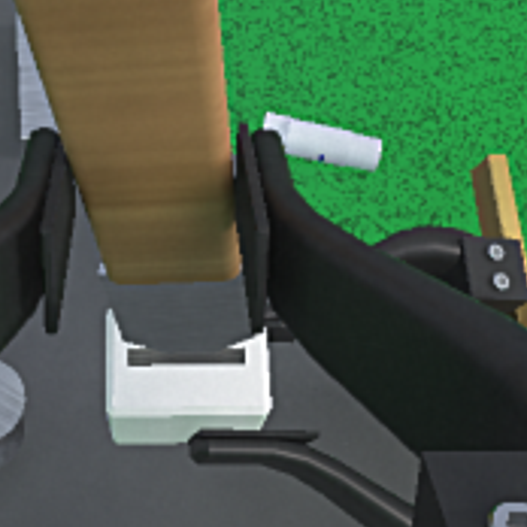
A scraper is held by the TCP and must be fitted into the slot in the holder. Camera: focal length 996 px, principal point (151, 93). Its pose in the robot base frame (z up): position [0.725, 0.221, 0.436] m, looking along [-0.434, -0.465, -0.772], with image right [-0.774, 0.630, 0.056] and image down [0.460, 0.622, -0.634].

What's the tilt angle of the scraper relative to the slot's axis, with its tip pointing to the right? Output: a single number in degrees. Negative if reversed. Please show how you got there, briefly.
Tip at (192, 350)
50 mm back along its center line: (166, 227)
If it were straight, that would be at (202, 268)
The difference has a component of 35.1 px to the left
At about 6.58 px/mm, that's 35.1 / 6.58 = 5.3 mm
Its tail end leans asin(5.3 / 50) = 6° that way, so its tip points to the right
So: 6

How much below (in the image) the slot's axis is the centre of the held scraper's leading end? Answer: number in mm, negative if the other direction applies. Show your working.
Tip at (192, 350), slot at (186, 356)
Gap along the axis ≈ 33.8 mm
Pushed straight in, it lands at (188, 387)
Its miss has a component of 31.1 px toward the bottom of the picture
Scale that way ≈ 4.49 px/mm
Offset = 31.1 / 4.49 = 6.9 mm
So: 6.9

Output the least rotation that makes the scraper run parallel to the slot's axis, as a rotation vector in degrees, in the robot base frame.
[-10, 0, 2]

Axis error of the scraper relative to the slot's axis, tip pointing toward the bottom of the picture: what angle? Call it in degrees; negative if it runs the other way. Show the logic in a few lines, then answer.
Tip at (192, 350)
50 mm back along its center line: (166, 227)
If it were straight, that would be at (202, 268)
The difference has a component of 42.3 px toward the top of the picture
At about 6.27 px/mm, that's 42.3 / 6.27 = 6.7 mm
Its tail end leans asin(6.7 / 50) = 8° that way, so its tip points toward the bottom of the picture
So: 8

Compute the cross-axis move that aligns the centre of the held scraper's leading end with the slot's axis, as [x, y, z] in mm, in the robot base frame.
[-4.0, -5.6, 1.3]

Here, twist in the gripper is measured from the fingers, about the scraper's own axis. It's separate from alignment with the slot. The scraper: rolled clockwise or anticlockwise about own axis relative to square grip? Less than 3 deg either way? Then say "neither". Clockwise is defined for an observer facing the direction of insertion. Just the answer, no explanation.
neither

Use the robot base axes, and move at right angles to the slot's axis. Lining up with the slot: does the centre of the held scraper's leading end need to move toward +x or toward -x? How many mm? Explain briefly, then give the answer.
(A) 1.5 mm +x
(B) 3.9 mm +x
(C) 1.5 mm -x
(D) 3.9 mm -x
Move to the right ≈ -0.4 mm, along [-0.77, 0.63, 0.06]
Move toward the bottom of the picture ≈ -6.9 mm, along [0.61, 0.77, -0.19]
x: -0.4 × -0.77 + -6.9 × 0.61 = -3.9 mm
So: D

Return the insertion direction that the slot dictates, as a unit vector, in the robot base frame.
[-0.17, -0.11, -0.98]
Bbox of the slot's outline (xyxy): [126, 347, 246, 366]
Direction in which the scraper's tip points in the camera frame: [0.11, 0.59, 0.80]
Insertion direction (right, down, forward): [0.01, 0.47, 0.88]
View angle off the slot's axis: 14 deg
